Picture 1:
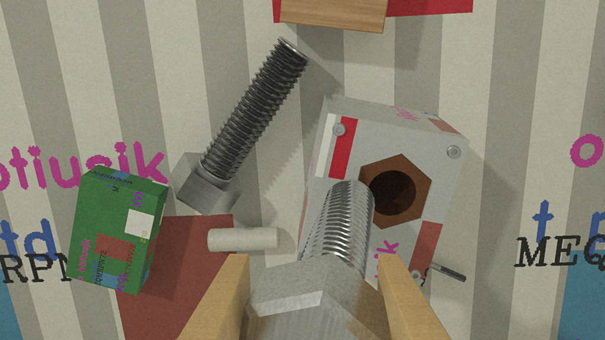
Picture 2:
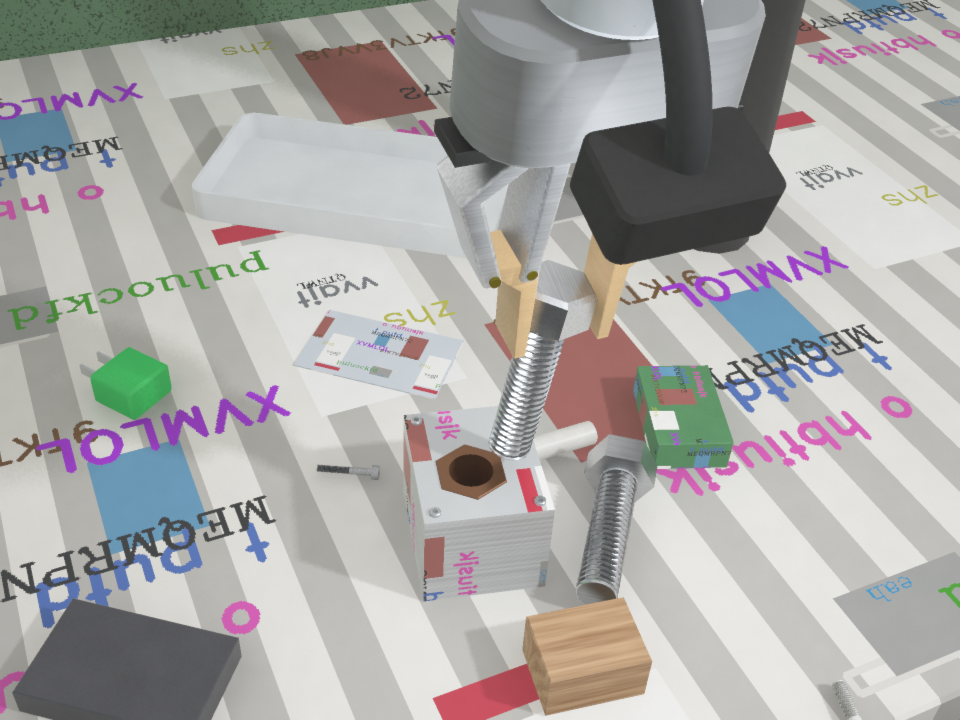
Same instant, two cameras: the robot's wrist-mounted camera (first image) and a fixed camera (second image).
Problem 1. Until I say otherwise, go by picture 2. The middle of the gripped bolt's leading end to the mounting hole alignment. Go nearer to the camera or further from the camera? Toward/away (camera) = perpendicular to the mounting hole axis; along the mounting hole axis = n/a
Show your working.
Picture 2: tip at (508, 447), mounting hole at (471, 470)
Picture 1: tip at (350, 200), mounting hole at (391, 193)
Let g be the gap along the axis, d the offset away from picture 2's camera, and s the offset to the right in picture 2
s ≈ 16.5 mm
In picture 2 it looks 11.5 mm out along the axis: 0.69 g + 0.72 d - 0.02 s = 11.5
In picture 1 it looks -16.2 mm across the axis (right is positive): -0.77 d - 0.64 s = -16.2
Solving: g = 9.5 mm, d = 7.3 mm
So: nearer

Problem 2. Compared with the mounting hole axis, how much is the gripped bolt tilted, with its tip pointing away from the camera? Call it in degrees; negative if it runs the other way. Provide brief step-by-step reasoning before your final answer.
Tip at (508, 447)
50 mm back along its center line: (534, 361)
If it were straight, that would be at (515, 364)
The difference has a component of 6.1 px further from the camera
At about 1.52 px/mm, that's 6.1 / 1.52 = 4.0 mm
Its tail end leans asin(4.0 / 50) = 5° that way, so its tip points nearer to the camera
So: -5

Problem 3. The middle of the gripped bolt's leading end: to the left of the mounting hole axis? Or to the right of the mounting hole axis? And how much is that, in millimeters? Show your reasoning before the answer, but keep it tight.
Tip at (508, 447), mounting hole at (471, 470)
Gap along the axis ≈ 9.4 mm
Pushed straight in, it lands at (507, 461)
Its miss has a component of 35.8 px to the right
Scale that way ≈ 2.17 px/mm
Offset = 35.8 / 2.17 = 16.5 mm
So: 16.5 mm right
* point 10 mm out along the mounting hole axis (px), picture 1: (395, 202)
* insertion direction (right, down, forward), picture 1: [0.02, -0.31, 0.95]
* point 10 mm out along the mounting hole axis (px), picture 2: (471, 454)
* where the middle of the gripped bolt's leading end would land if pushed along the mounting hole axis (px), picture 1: (348, 192)
